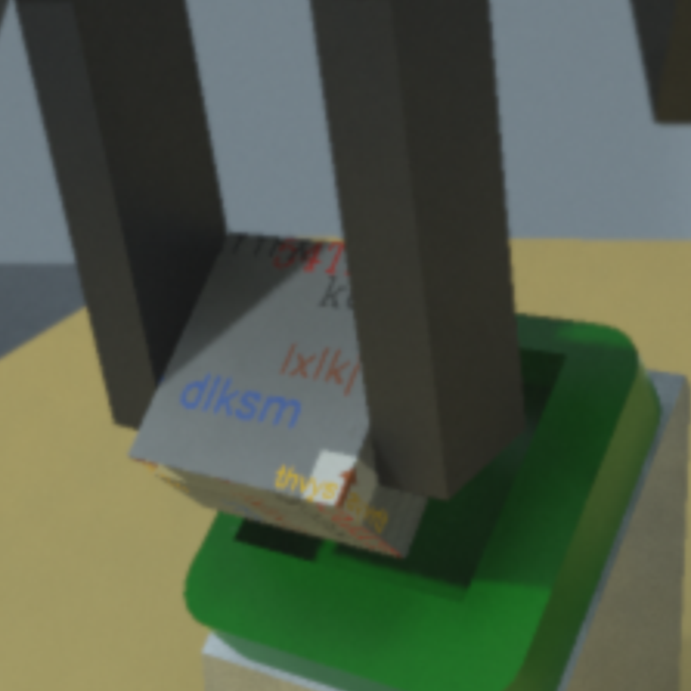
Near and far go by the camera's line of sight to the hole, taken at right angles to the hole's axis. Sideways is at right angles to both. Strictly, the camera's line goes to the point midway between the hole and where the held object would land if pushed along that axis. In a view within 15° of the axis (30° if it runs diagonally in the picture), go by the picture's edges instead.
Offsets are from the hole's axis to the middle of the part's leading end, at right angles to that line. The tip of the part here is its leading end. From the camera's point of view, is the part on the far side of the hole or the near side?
The far side

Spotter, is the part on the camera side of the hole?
No

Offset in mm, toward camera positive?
-4 mm

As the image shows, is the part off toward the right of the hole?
No

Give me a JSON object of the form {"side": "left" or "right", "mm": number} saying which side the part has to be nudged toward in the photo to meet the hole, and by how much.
{"side": "right", "mm": 3}

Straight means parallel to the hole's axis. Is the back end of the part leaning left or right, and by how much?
Left, 6°

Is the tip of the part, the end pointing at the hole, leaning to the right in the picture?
Yes

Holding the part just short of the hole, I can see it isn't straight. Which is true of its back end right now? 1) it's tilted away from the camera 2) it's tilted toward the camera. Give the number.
2

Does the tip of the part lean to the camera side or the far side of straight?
It leans to the far side, by 3°.
